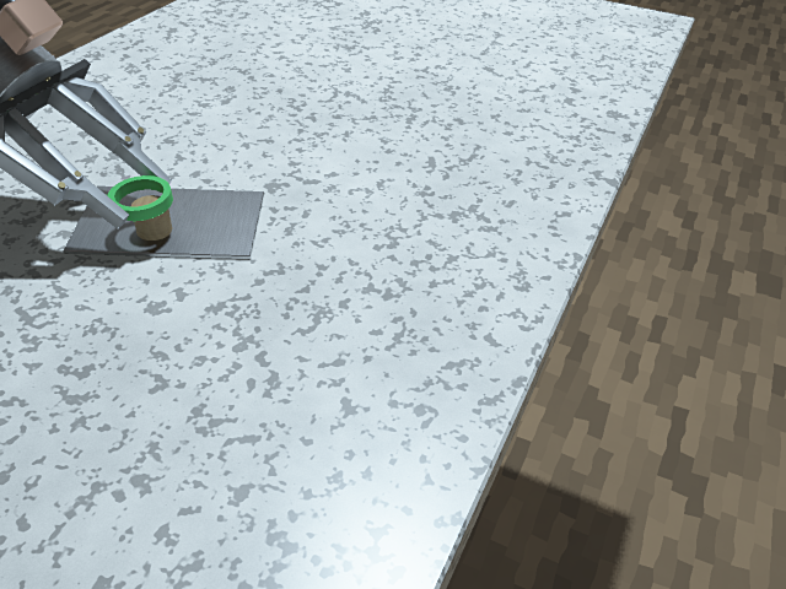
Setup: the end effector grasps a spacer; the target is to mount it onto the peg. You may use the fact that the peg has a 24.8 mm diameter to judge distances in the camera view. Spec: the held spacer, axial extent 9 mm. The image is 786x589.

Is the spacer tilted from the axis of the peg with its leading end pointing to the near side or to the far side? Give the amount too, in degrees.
far side, 0.6°

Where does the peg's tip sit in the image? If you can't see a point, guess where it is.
(149, 205)

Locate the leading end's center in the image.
(142, 203)

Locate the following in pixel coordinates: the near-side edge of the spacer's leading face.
(145, 220)

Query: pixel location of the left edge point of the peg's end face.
(131, 207)

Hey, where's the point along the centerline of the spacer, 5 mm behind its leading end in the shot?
(140, 197)

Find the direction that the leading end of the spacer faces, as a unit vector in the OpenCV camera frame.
[0.00, 0.74, 0.67]

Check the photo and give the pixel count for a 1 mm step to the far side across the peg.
0.8

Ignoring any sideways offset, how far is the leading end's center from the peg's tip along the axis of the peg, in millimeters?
1.2 mm

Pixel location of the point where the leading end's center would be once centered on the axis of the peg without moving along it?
(149, 203)

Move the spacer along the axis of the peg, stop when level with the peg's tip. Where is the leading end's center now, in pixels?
(142, 204)

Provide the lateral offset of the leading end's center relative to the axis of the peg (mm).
5.0 mm
